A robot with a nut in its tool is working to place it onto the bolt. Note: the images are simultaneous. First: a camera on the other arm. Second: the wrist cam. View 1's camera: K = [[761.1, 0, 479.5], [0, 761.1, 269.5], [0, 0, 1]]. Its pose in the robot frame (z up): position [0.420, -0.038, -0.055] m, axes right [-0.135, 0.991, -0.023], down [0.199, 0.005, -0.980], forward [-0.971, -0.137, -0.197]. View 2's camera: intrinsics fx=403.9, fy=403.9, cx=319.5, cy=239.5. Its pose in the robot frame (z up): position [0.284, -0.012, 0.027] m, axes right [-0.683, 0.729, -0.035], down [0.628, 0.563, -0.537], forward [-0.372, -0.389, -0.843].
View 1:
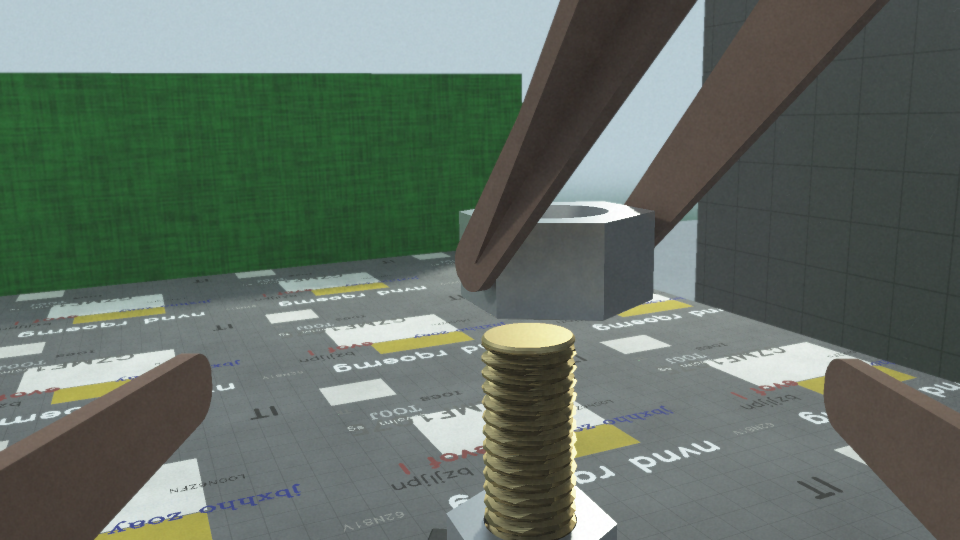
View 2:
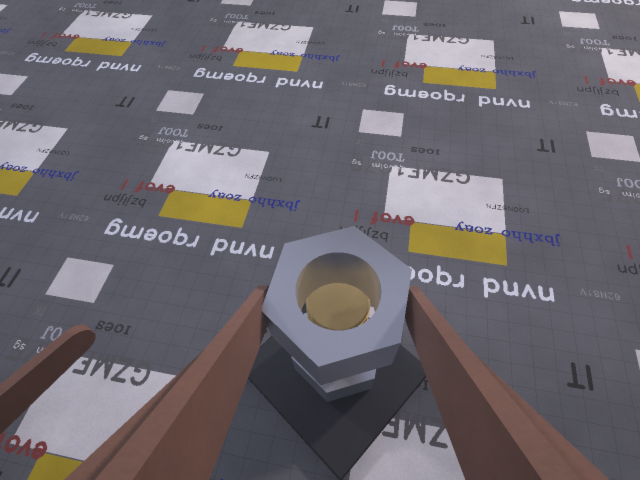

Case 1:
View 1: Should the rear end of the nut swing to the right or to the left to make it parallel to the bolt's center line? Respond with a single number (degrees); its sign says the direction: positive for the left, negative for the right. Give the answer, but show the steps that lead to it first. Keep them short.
Bottom at (555, 298)
20 mm back along its center line: (555, 213)
If it were straight, that would be at (555, 213)
The difference has a component of 0.0 px to the left
At about 4.42 px/mm, that's 0.0 / 4.42 = 0.0 mm
Its rear end leans asin(0.0 / 20) = 0° that way
Answer: 0
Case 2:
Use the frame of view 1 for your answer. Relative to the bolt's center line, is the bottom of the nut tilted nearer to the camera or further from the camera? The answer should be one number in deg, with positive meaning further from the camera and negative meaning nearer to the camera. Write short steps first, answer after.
Bottom at (555, 298)
20 mm back along its center line: (555, 213)
If it were straight, that would be at (555, 213)
The difference has a component of 0.0 px nearer to the camera
At about 0.56 px/mm, that's 0.0 / 0.56 = 0.0 mm
Its rear end leans asin(0.0 / 20) = 0° that way
Answer: 0
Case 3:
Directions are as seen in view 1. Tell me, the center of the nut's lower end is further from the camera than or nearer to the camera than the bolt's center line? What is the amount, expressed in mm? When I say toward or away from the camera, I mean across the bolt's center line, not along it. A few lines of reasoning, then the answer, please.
View 1: bottom at (555, 298), bolt at (528, 334)
View 2: bottom at (337, 316), bolt at (338, 300)
Let g be the gap along the axis, d the offset away from view 1's camera, and s the offset to the right in view 1
s ≈ 6.5 mm
In view 1 it looks 8.3 mm out along the axis: 0.96 g + 0.28 d - 0.01 s = 8.3
In view 2 it looks 0.0 mm across the axis (right is positive): 0.62 d + 0.79 s = 0.0
Solving: g = 11.1 mm, d = -8.3 mm
Answer: Nearer, 8.3 mm
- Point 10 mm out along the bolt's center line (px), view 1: (527, 295)
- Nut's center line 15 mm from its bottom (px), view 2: (338, 297)
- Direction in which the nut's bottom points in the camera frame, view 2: [0.04, 0.54, 0.84]
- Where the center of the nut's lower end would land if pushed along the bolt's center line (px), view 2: (337, 328)
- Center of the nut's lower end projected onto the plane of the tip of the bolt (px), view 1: (555, 344)
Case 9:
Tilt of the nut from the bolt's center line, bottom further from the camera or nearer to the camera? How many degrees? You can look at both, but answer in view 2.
0°
